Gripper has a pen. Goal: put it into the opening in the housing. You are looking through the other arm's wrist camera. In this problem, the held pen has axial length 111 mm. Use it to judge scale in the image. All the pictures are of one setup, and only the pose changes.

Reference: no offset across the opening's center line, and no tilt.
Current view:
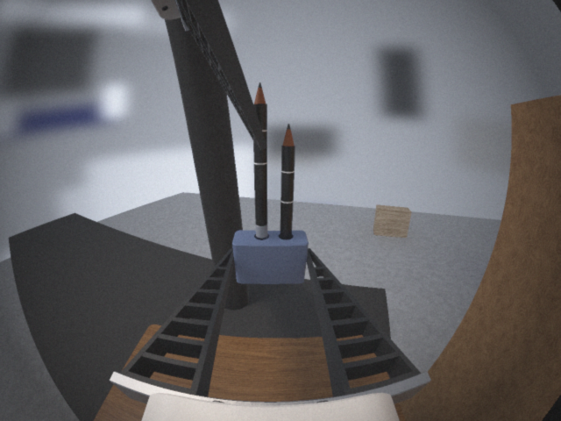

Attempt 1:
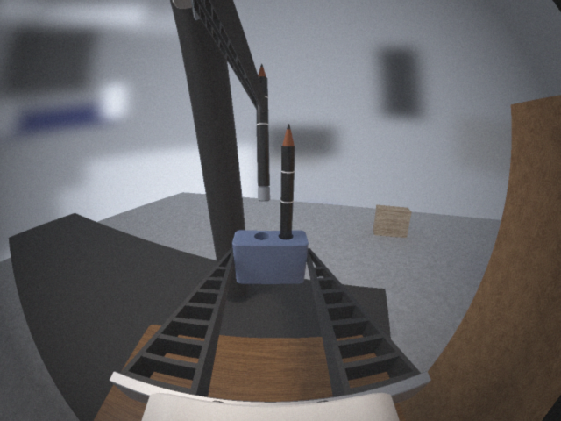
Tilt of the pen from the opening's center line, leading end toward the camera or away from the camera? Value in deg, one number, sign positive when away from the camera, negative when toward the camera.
-17
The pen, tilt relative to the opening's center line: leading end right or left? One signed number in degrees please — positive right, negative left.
1
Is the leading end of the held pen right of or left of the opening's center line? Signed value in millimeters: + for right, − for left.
2.2
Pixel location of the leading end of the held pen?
(264, 200)
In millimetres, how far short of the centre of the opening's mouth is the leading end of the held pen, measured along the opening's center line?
27.1 mm

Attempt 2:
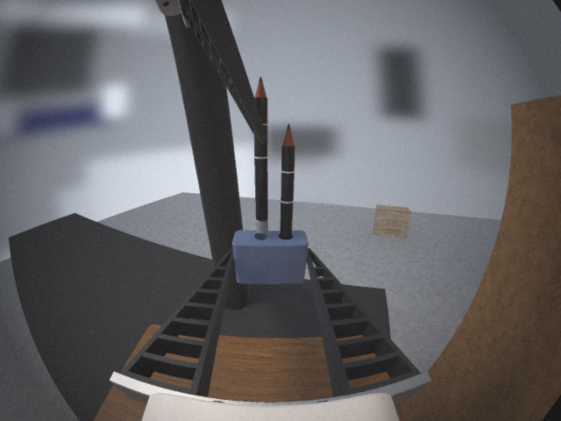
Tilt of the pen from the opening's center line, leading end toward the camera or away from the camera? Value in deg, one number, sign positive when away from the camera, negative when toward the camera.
0
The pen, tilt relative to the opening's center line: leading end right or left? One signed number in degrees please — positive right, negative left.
0
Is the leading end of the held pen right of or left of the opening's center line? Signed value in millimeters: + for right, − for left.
0.4
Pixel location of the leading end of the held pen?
(262, 231)
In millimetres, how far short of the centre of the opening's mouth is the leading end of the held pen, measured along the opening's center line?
4.2 mm

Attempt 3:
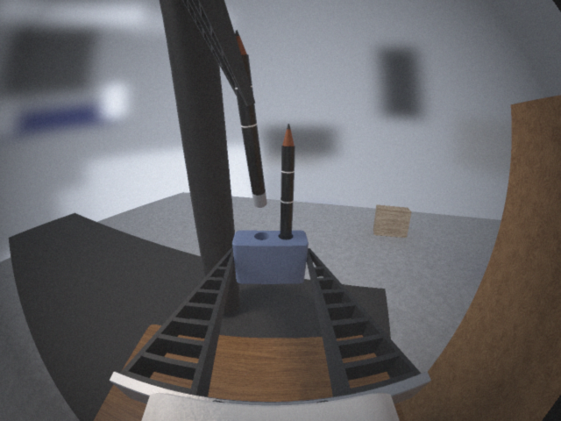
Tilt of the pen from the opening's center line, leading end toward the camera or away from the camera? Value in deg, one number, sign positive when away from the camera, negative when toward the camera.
14
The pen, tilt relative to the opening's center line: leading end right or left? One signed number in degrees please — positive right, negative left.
6
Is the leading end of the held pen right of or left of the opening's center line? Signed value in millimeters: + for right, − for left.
-0.3
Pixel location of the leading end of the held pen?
(260, 204)
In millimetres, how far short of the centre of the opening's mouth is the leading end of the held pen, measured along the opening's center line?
28.7 mm

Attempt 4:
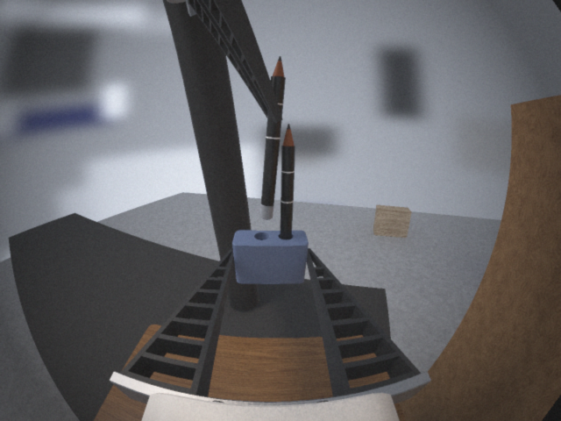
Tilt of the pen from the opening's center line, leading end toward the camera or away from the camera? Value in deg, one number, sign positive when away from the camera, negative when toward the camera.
1
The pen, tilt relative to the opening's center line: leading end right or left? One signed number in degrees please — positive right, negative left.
-5
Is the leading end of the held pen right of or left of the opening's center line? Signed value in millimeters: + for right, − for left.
3.6
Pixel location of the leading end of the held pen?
(266, 217)
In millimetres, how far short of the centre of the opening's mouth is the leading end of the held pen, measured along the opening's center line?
17.7 mm

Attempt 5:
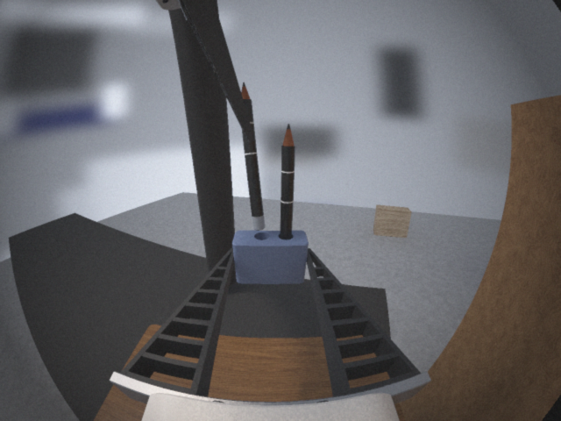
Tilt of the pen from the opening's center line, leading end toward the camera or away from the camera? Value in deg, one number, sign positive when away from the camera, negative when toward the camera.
-9
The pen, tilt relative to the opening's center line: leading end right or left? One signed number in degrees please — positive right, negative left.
5
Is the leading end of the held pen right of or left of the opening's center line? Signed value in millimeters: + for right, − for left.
-1.7
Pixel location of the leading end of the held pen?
(259, 228)
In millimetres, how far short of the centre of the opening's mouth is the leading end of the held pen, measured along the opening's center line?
5.7 mm
